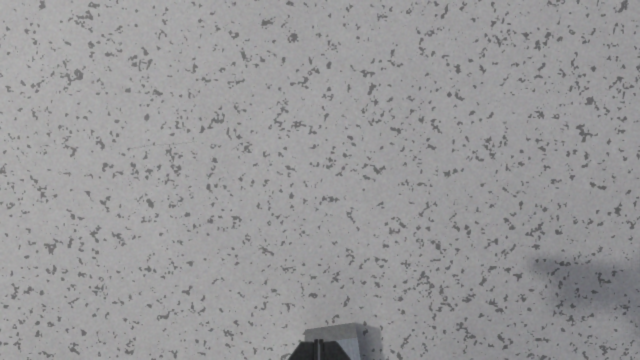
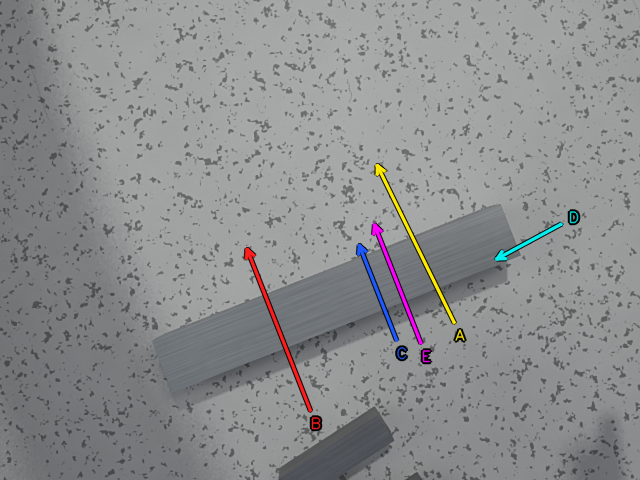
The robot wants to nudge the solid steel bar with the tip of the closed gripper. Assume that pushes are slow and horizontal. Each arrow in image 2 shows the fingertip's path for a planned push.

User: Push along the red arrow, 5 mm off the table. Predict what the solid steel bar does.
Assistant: It slides, and turns clockwise by about 35° (seen from above).
